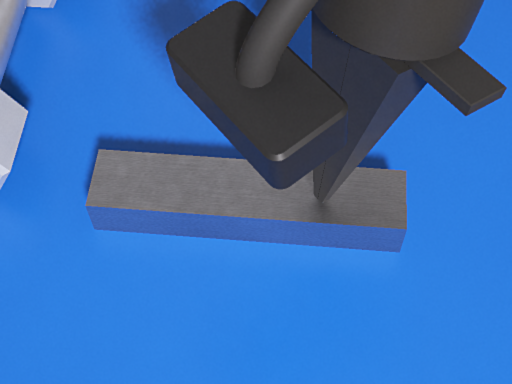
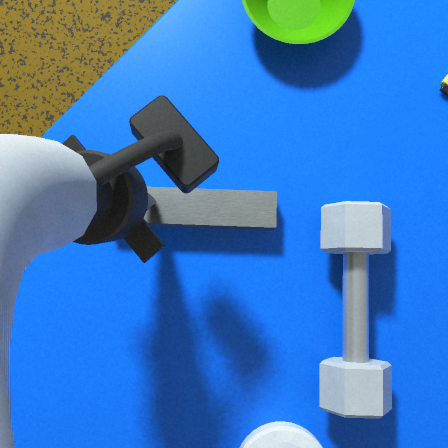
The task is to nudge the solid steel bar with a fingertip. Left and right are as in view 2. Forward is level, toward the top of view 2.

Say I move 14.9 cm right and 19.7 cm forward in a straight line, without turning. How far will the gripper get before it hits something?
About 19.5 cm
